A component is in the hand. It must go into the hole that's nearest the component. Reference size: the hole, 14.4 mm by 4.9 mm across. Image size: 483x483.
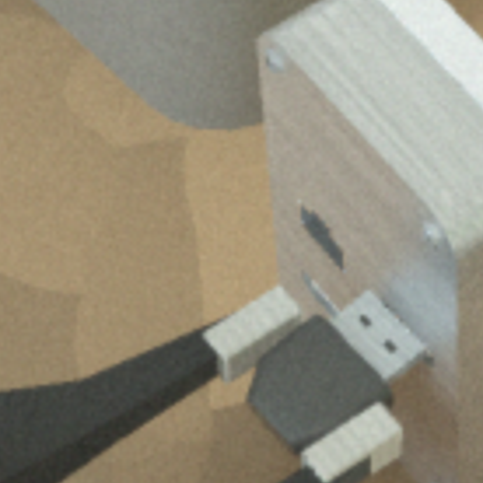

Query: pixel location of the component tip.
(399, 323)
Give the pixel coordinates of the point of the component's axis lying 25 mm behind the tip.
(279, 420)
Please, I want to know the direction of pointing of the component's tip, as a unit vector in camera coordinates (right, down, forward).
[0.77, -0.58, 0.26]
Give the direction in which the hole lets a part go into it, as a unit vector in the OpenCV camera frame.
[0.82, -0.48, 0.32]
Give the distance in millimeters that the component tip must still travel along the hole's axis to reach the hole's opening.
0.7 mm
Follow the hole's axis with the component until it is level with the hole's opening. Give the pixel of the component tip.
(402, 321)
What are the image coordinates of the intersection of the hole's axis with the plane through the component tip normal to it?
(404, 337)
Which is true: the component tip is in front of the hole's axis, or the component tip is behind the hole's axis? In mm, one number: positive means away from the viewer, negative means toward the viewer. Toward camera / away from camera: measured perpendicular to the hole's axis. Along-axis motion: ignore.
-1.6
